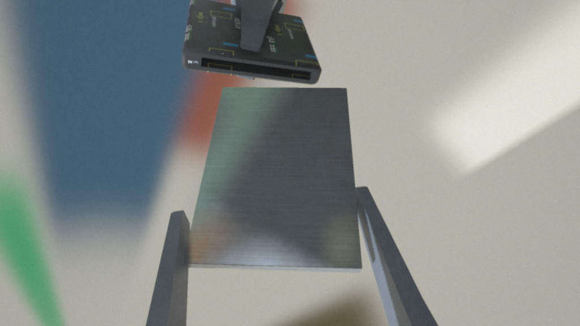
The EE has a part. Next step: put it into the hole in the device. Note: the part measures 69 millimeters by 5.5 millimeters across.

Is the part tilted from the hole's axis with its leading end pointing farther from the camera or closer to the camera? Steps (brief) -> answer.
If it were straight, the part would be seen about 36° from end-on
It's seen about 43° from end-on
Its rear end leans 43 - 36 = 7° farther from the camera, so its leading end points closer to the camera
Answer: closer
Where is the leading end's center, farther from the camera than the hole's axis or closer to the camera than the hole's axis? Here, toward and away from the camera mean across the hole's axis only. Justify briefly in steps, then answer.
Leading end at (284,90), hole at (258,69)
Gap along the axis ≈ 29.6 mm
Pushed straight in, it lands at (278,63)
Its miss has a component of 2.5 px closer to the camera
Scale that way ≈ 1.42 px/mm
Offset = 2.5 / 1.42 = 1.8 mm
Answer: closer
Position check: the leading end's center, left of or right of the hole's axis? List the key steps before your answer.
Leading end at (284,90), hole at (258,69)
Gap along the axis ≈ 29.6 mm
Pushed straight in, it lands at (278,63)
Its miss has a component of 20.2 px right
Scale that way ≈ 1.6 px/mm
Offset = 20.2 / 1.6 = 12.6 mm
Answer: right
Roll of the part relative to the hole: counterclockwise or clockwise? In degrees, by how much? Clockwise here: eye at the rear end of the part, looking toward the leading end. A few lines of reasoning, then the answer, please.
Across its leading end, its midline runs from (223,90) to (346,91)
Matched to the hole, that would run from (222,78) to (342,102)
So it's rolled about 15° counterclockwise
Answer: counterclockwise, 15°
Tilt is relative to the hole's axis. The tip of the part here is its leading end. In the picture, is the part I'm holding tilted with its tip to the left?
No
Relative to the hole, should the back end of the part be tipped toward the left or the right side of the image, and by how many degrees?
Toward the right side, 11 degrees
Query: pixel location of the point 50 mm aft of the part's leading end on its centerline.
(279,164)
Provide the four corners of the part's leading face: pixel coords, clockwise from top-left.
(222,86), (346,87), (345,94), (224,94)
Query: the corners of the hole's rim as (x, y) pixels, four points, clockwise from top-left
(201,57), (312,72), (310,80), (201,66)
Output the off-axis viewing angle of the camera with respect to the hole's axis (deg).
31°
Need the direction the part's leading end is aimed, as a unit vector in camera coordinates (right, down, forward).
[0.04, -0.82, 0.58]
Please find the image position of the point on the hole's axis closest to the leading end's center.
(262,97)
